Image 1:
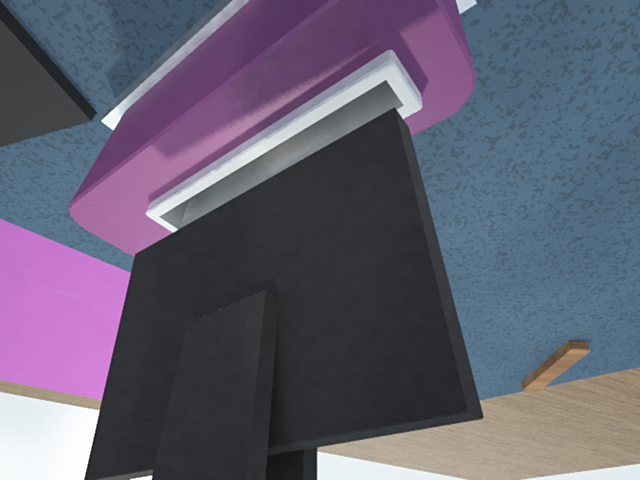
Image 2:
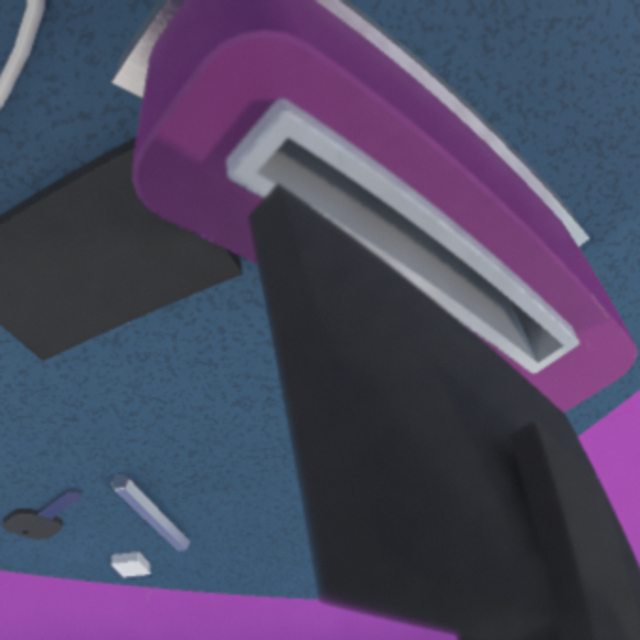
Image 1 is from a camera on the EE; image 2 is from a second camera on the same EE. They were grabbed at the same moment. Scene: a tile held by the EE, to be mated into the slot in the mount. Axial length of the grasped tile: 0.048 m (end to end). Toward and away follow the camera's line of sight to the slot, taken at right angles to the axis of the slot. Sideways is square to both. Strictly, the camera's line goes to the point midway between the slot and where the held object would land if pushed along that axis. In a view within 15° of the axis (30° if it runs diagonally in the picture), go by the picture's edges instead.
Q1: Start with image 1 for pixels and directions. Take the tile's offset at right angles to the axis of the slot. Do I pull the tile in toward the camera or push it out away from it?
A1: Push it out away from the camera, 3.5 mm.

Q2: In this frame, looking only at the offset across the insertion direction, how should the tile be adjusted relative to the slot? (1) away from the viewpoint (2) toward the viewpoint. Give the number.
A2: 1

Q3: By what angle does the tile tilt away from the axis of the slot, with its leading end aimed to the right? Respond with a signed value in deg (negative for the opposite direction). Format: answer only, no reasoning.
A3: -8

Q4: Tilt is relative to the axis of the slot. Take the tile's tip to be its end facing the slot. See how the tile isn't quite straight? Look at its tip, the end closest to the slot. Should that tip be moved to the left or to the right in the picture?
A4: Right

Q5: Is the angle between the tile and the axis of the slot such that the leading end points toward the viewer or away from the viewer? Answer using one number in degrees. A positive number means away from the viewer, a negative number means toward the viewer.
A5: -1

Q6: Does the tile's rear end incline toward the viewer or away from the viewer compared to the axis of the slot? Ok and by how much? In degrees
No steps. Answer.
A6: 1° away

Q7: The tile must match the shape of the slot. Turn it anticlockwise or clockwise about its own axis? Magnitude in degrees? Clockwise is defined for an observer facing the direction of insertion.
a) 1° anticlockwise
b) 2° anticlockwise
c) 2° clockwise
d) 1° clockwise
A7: b

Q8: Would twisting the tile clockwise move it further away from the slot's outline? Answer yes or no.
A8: Yes
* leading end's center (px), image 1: (250, 200)
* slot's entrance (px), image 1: (260, 170)
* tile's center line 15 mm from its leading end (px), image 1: (247, 261)
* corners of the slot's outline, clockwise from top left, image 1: (158, 216), (386, 79), (404, 105), (178, 229)
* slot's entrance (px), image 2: (447, 272)
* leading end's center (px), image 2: (448, 333)
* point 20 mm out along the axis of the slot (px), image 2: (485, 369)
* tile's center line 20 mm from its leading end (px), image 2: (497, 437)
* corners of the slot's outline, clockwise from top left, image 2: (288, 136), (564, 345), (538, 363), (255, 172)
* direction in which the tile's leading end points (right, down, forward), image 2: [-0.09, -0.76, 0.64]
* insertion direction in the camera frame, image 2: [-0.07, -0.85, 0.52]
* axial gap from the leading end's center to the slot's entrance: 12.6 mm
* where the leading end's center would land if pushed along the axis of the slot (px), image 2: (426, 275)
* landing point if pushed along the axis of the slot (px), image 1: (260, 159)

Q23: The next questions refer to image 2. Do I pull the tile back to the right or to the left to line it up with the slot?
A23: right

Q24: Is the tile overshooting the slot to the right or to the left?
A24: left

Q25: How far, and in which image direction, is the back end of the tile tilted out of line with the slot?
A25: 5° to the right

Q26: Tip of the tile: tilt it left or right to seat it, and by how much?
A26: Right by 5°

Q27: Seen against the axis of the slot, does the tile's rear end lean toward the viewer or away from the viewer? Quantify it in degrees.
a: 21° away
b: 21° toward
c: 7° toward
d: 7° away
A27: c
